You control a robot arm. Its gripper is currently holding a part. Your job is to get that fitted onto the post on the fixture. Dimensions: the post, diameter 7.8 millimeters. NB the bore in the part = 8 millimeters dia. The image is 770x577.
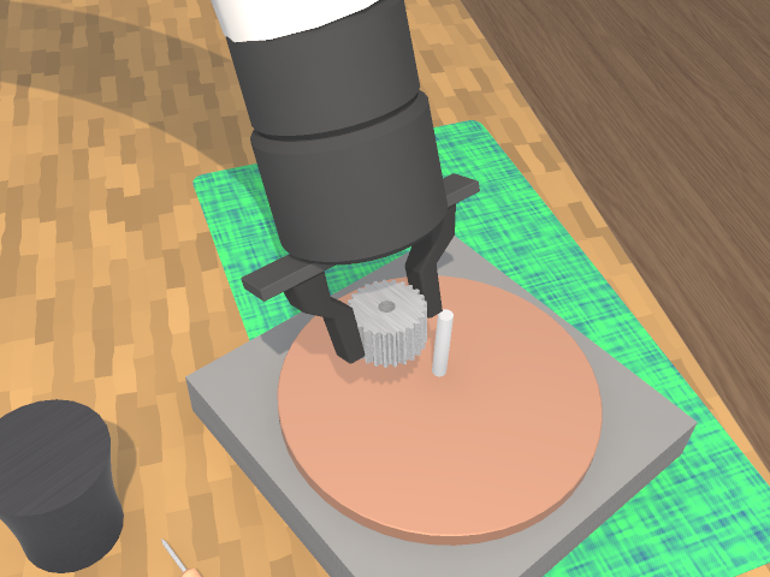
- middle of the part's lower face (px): (388, 338)
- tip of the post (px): (445, 314)
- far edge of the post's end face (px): (446, 309)
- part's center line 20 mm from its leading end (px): (386, 308)
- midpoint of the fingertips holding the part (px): (390, 331)
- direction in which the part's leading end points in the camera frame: [0.04, 0.73, 0.68]
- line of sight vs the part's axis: 44 degrees
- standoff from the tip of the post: 2.9 mm
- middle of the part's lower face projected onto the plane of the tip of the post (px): (388, 342)
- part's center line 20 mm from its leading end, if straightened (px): (389, 310)

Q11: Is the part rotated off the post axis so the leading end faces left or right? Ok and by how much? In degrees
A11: right, 4 degrees

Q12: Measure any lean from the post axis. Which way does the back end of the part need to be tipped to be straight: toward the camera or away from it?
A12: The back end needs to be tipped toward the camera.

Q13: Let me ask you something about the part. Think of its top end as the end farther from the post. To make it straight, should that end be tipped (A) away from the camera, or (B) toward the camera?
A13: B

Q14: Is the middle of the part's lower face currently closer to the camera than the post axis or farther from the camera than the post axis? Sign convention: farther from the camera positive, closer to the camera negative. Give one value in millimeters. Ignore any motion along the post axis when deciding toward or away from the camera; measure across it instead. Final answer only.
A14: -21.5
